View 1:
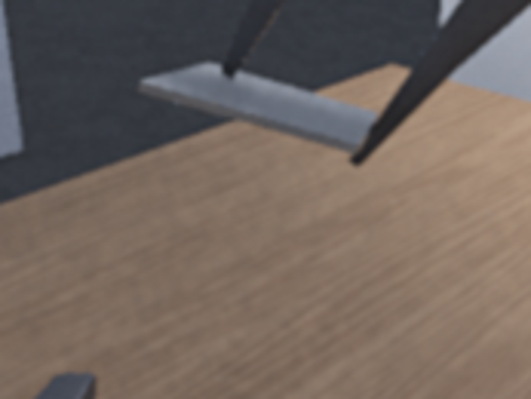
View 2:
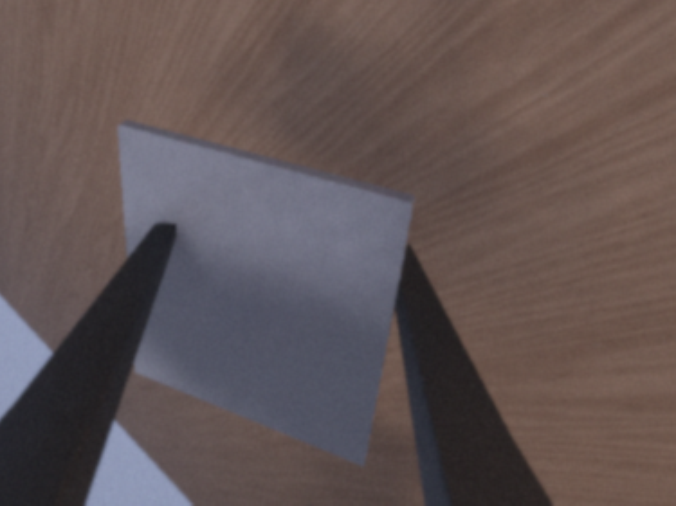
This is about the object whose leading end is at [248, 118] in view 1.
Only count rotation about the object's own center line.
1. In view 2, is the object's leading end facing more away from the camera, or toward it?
away
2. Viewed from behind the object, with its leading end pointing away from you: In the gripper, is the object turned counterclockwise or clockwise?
clockwise
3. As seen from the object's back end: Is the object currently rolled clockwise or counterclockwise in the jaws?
clockwise
